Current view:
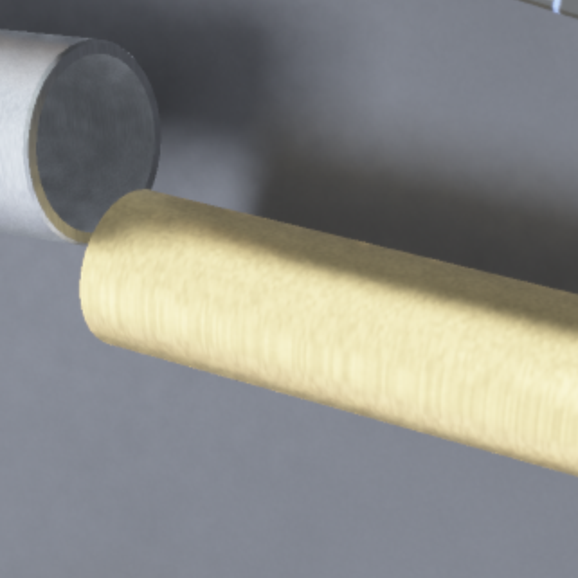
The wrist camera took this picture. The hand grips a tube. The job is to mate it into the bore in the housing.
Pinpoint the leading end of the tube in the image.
[132, 267]

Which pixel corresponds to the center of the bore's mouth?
[99, 144]

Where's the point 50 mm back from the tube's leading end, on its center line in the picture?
[470, 356]

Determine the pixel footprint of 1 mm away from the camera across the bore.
5.2

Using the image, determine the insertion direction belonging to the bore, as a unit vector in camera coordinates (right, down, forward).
[-0.94, -0.15, 0.30]

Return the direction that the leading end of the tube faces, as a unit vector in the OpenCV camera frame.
[-0.94, -0.24, 0.26]

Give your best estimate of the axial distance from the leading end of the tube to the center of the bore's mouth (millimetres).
1.1 mm

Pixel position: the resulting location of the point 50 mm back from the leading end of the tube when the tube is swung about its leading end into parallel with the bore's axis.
[471, 322]

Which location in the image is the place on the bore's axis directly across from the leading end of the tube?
[106, 145]

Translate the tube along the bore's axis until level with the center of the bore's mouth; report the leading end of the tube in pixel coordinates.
[126, 266]

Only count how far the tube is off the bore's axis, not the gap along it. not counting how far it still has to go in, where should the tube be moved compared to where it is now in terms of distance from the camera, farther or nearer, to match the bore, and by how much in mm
nearer, 8.7 mm

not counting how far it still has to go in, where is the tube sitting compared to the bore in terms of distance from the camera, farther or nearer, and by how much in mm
farther, 8.7 mm

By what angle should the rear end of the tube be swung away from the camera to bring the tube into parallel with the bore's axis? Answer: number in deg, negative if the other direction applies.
-2

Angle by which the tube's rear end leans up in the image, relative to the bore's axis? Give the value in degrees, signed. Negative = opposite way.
-5
